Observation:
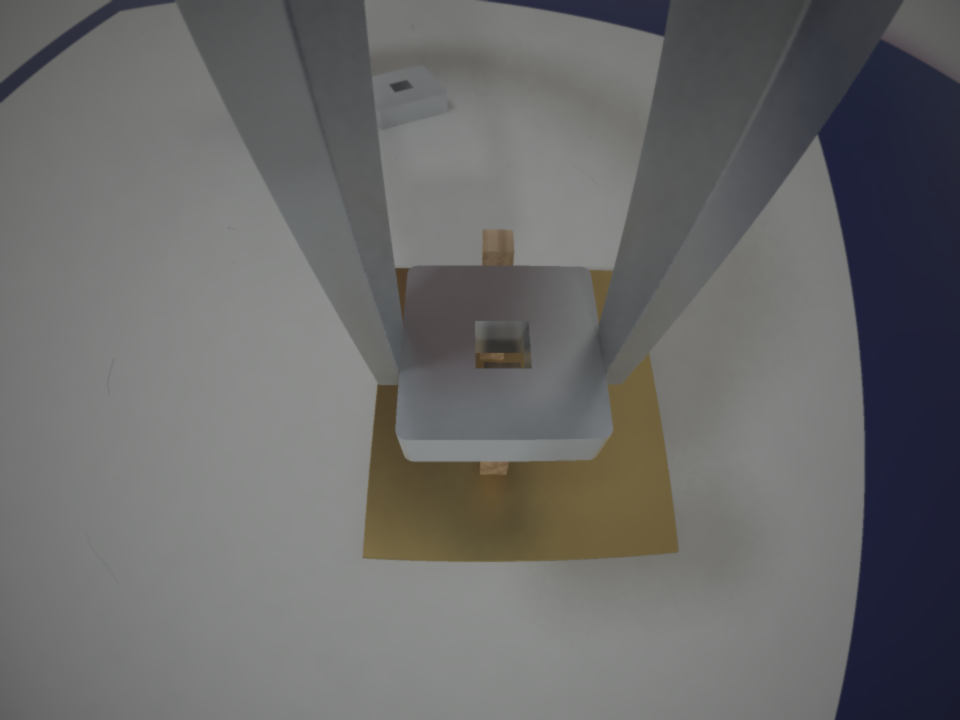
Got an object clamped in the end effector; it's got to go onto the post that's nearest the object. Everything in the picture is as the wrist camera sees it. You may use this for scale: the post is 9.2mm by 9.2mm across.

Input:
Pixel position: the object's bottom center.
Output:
(499, 374)

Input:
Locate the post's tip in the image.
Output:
(502, 378)

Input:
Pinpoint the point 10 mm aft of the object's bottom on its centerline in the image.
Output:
(501, 353)

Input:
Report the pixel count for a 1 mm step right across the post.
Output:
4.1

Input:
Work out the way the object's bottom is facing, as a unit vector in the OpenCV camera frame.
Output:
[0.00, 0.49, 0.87]

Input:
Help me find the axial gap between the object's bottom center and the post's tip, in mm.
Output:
2.0 mm

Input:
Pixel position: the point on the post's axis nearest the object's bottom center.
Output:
(503, 374)

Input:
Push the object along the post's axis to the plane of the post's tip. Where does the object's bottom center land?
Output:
(499, 378)

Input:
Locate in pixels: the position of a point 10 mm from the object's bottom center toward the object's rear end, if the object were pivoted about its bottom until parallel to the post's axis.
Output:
(501, 352)

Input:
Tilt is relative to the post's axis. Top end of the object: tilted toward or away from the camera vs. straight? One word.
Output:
toward

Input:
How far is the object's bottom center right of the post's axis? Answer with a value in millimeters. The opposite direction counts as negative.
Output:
-0.8

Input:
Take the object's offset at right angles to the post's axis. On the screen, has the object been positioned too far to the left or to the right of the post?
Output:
It has been positioned too far to the left.

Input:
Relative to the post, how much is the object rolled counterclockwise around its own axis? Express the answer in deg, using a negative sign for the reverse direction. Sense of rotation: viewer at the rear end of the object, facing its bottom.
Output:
0

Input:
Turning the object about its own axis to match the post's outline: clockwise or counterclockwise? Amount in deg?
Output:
0 degrees

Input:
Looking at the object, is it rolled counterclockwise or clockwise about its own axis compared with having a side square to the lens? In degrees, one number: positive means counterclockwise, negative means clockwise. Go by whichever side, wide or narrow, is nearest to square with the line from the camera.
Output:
7

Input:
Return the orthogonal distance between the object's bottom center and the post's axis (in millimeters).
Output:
0.8 mm
